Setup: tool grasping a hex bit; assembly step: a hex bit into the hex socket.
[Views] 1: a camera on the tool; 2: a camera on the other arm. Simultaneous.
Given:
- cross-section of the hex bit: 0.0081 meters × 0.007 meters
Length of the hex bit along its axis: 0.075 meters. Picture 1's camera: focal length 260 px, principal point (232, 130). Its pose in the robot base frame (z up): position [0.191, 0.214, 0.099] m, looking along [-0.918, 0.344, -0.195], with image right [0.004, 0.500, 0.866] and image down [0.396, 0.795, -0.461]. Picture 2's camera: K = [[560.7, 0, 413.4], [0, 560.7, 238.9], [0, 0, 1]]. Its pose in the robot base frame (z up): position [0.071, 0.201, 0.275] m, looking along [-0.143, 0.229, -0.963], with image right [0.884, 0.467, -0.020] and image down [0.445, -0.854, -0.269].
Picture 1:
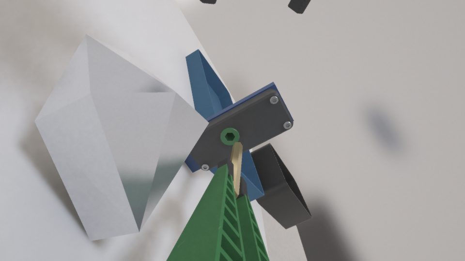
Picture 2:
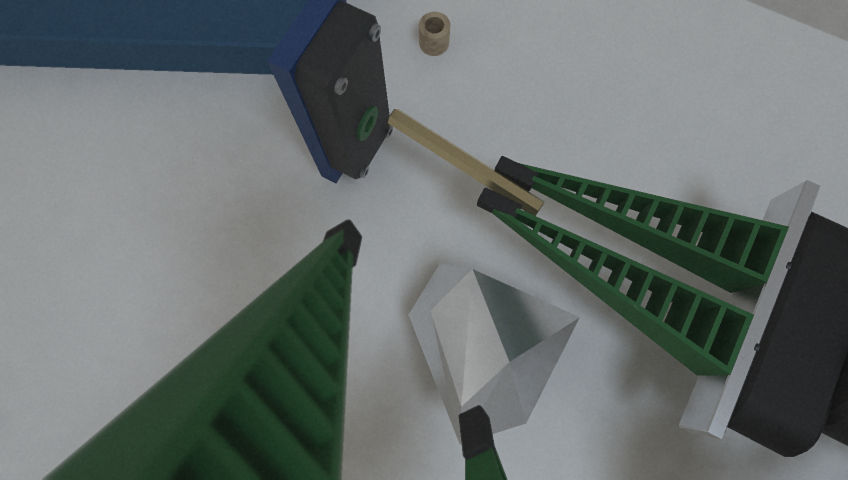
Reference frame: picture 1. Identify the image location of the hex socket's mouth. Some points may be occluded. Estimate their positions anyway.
(229, 137)
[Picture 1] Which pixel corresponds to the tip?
(237, 145)
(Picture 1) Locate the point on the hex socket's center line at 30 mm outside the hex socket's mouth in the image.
(229, 154)
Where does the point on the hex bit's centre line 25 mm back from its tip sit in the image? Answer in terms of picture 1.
(236, 158)
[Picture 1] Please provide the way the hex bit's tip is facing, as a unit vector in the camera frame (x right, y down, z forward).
[0.07, -0.29, 0.95]
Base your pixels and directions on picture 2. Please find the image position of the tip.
(392, 115)
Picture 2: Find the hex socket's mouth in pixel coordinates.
(369, 124)
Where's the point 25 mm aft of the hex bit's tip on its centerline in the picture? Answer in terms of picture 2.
(440, 146)
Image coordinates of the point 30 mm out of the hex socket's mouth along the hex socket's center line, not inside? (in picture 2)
(430, 154)
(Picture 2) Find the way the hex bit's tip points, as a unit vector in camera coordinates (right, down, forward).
[-0.82, -0.55, 0.16]
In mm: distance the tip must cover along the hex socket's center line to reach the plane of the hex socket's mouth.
7.8 mm
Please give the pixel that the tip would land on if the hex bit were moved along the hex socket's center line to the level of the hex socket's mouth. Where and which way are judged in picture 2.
(376, 107)
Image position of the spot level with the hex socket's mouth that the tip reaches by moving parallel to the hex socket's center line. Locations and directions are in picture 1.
(237, 141)
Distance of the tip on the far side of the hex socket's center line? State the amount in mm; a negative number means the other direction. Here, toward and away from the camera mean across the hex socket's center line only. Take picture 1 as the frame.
4.3
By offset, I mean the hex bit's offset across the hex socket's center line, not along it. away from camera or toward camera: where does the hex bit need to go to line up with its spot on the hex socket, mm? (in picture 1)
toward camera, 4.3 mm
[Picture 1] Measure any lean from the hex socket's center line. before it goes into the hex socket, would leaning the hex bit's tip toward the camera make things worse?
no
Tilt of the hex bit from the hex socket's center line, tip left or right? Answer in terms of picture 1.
right
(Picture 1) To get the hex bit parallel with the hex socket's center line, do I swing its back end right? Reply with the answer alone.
yes
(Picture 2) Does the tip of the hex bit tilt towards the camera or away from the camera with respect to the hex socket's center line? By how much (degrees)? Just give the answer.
away, 2.3 degrees
